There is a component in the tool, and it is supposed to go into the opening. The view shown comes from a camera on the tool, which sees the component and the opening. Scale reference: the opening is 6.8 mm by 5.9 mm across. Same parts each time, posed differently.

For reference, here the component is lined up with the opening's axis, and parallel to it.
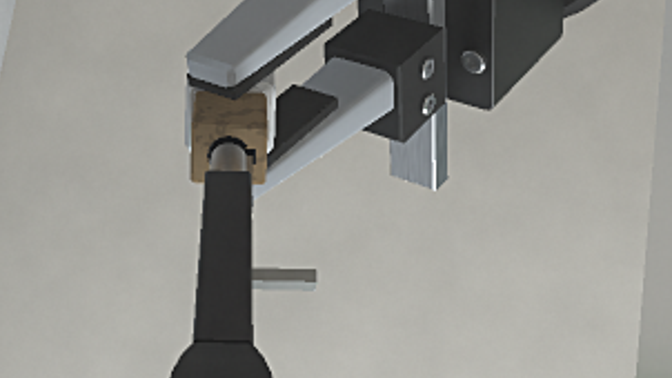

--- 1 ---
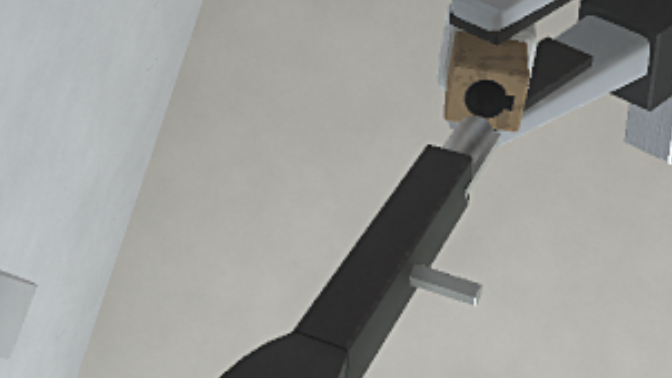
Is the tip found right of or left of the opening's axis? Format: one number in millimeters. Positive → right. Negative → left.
-1.3

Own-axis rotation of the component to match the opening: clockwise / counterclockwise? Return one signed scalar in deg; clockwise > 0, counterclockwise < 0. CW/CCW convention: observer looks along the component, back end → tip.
4

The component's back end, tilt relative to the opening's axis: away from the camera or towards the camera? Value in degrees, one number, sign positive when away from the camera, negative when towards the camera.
4

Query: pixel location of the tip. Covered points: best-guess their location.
[476, 131]

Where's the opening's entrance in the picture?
[486, 99]
